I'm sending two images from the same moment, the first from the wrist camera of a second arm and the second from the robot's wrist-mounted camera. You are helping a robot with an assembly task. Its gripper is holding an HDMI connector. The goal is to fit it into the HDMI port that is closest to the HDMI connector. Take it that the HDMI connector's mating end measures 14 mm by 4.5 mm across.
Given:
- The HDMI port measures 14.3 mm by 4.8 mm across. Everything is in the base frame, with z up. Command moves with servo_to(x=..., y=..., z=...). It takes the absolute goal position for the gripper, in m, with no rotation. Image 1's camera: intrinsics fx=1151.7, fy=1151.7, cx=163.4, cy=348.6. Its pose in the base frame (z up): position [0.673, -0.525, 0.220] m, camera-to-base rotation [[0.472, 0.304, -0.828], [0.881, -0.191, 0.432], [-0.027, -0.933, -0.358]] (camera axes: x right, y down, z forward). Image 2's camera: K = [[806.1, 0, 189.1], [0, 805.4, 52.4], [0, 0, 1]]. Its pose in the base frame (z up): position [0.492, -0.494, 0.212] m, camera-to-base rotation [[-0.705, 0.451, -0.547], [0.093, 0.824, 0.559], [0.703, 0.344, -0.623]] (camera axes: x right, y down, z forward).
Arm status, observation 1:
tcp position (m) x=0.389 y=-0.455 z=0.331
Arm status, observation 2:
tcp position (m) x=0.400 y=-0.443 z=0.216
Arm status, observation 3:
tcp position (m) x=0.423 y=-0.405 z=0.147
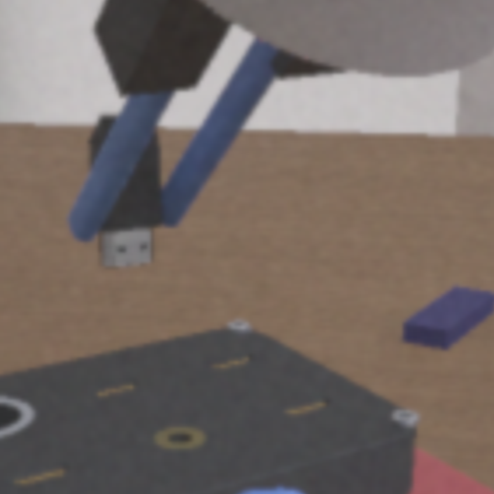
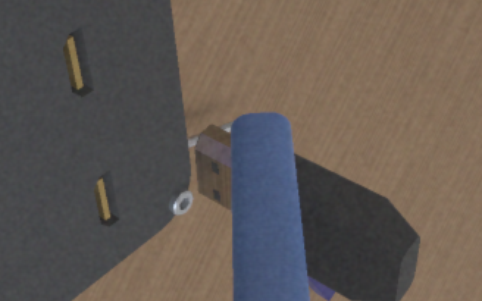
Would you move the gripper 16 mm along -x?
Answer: servo_to(x=0.407, y=-0.405, z=0.147)
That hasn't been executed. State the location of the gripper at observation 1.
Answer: x=0.389 y=-0.455 z=0.331
